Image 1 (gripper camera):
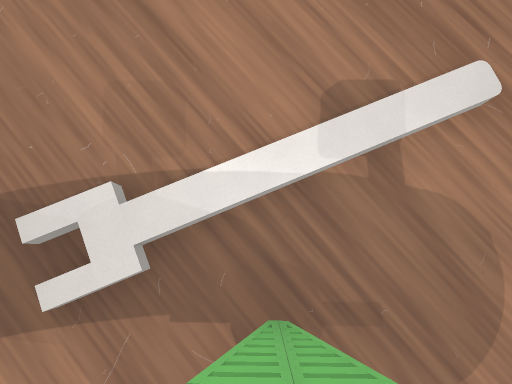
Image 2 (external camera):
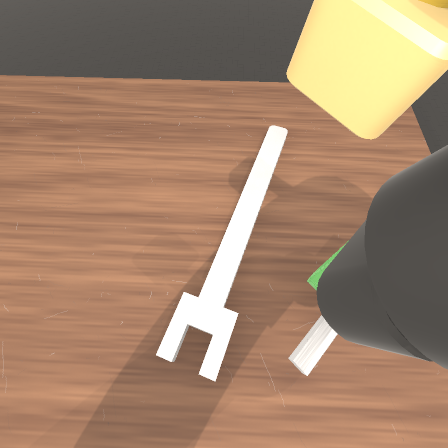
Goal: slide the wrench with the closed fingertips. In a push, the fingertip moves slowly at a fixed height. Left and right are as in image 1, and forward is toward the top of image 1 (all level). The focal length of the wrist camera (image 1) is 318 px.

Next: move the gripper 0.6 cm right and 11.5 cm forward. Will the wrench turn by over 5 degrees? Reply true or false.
true

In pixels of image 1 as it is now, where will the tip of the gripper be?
[287, 67]
